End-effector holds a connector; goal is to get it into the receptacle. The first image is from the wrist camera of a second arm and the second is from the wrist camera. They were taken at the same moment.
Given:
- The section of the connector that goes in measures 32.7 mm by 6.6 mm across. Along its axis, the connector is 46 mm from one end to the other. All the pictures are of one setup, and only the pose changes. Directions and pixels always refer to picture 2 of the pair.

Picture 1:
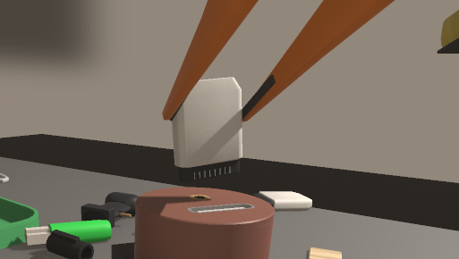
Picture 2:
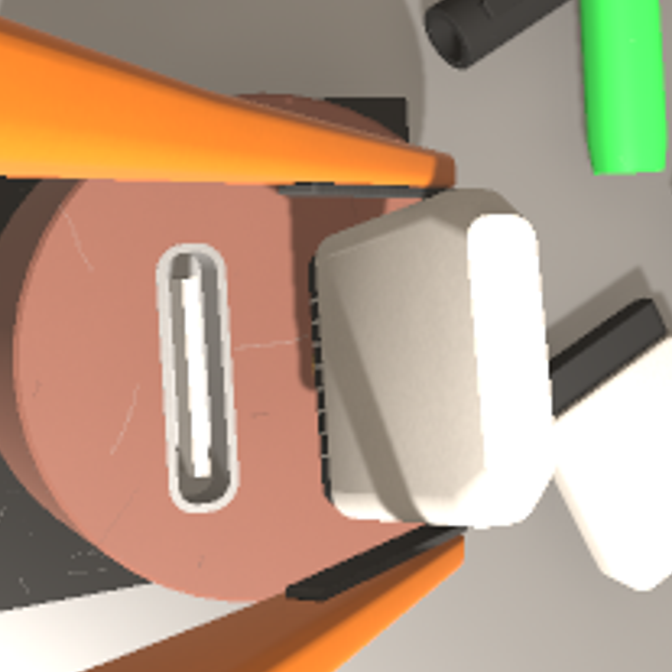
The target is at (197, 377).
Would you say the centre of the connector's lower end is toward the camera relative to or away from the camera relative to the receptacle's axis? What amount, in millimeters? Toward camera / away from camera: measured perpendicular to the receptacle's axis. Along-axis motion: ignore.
away, 14.1 mm
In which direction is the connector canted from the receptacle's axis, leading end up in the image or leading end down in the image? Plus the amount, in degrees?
down, 7°
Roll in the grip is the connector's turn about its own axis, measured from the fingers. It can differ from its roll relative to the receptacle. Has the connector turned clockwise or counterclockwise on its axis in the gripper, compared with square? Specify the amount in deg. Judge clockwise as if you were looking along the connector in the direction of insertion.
0°
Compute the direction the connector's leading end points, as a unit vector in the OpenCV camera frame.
[-0.49, 0.17, 0.85]

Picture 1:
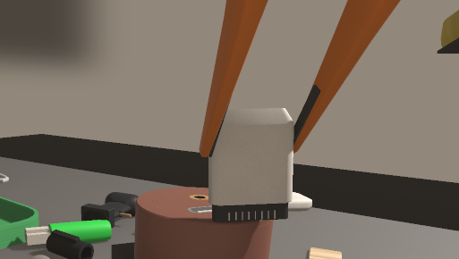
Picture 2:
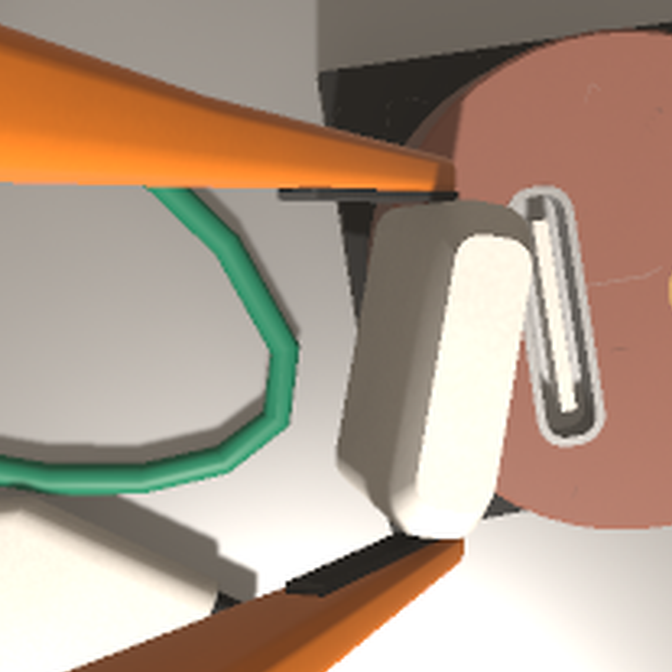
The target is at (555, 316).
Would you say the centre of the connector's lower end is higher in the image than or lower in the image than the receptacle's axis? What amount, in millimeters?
lower, 3.0 mm
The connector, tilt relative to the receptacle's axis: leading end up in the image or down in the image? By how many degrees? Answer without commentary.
down, 2°
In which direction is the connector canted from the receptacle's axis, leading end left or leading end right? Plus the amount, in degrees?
left, 7°
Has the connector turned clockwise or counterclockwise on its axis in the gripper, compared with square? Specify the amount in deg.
clockwise, 12°
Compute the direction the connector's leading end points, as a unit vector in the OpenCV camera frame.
[-0.30, 0.04, 0.95]
